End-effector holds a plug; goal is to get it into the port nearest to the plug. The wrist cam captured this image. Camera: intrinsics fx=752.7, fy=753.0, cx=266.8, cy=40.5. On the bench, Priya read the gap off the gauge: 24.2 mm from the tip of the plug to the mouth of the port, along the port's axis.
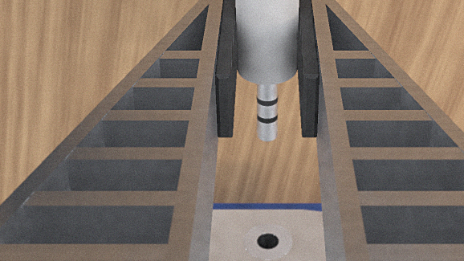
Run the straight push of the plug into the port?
Yes. It's lined up and straight, so guide it straight in.
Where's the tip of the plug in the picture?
x=267, y=137
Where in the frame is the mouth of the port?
x=267, y=241
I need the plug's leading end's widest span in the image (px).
14 px
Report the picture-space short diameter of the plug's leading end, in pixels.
9 px
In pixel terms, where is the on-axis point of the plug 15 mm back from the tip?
x=267, y=62
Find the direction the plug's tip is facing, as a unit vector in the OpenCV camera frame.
[0.00, 0.86, 0.50]
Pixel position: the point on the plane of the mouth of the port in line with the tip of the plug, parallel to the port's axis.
x=267, y=240
